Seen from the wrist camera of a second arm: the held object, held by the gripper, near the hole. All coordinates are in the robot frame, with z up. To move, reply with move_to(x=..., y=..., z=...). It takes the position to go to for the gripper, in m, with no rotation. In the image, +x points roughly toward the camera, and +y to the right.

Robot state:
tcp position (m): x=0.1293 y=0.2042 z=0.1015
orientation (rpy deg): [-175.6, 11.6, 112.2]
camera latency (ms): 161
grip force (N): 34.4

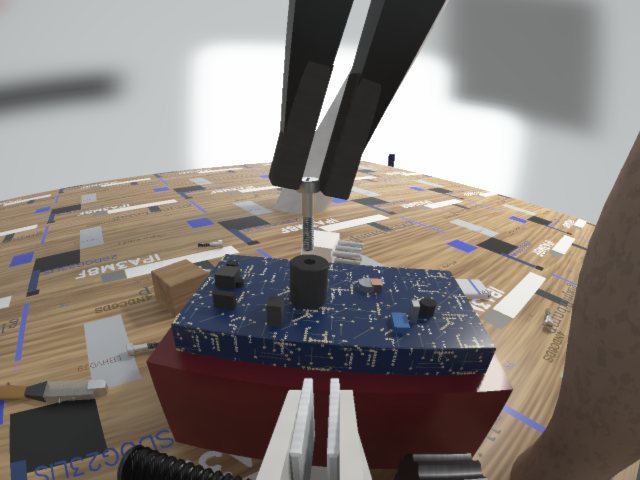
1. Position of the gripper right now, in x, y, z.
x=0.1293 y=0.2042 z=0.1015

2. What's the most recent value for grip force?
34.4 N

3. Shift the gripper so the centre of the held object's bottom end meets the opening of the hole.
move_to(x=0.1283, y=0.2047, z=0.0966)

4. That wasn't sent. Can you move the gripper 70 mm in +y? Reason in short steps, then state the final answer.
Now at x=0.1293 y=0.2042 z=0.1015
Move by x=0.0000 y=0.0700 z=0.0000
x: 0.1293 + 0.0000 = 0.1293
y: 0.2042 + 0.0700 = 0.2742
z: 0.1015 + 0.0000 = 0.1015
Final answer: move_to(x=0.1293, y=0.2742, z=0.1015)
